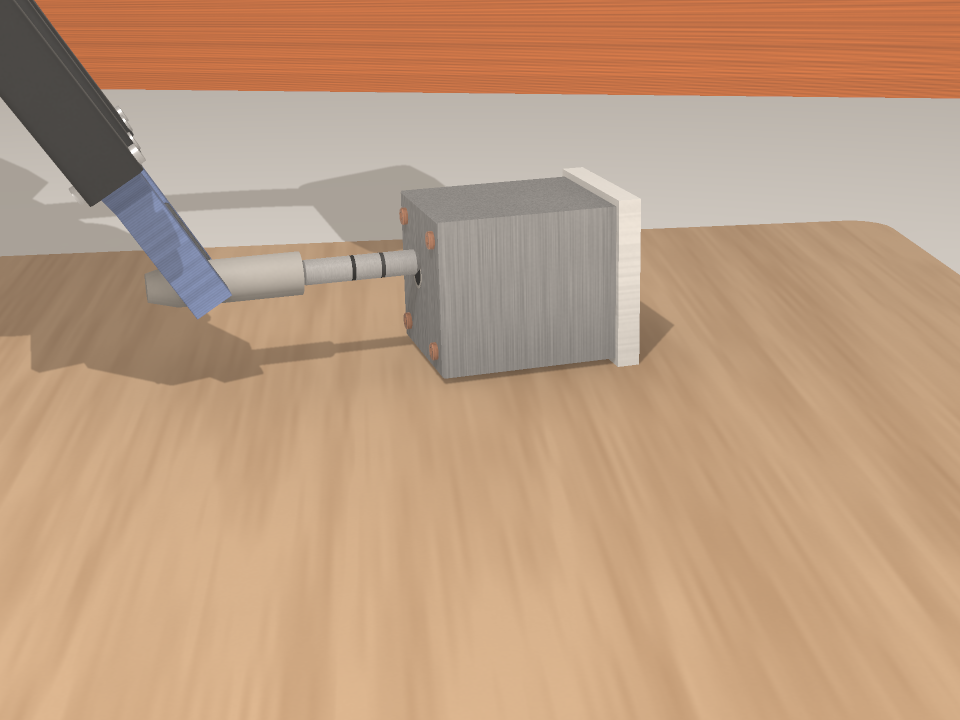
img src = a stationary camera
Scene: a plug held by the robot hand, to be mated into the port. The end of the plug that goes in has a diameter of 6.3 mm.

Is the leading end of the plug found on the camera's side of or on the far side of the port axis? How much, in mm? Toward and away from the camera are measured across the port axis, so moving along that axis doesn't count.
camera's side, 2 mm
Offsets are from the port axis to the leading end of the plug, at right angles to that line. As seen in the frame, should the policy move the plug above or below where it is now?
Below
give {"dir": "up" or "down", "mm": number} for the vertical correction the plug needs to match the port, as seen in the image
{"dir": "down", "mm": 3}
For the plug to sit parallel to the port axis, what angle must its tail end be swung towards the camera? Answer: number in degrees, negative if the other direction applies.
0
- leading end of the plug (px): x=417, y=261
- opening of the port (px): x=417, y=272
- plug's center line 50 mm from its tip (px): x=219, y=281
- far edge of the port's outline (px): x=414, y=272
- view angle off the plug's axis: 77°
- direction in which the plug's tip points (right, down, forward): [0.96, -0.11, 0.26]
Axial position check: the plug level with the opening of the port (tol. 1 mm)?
yes
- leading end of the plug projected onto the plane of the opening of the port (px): x=418, y=261
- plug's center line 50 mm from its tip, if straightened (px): x=219, y=281
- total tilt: 0°
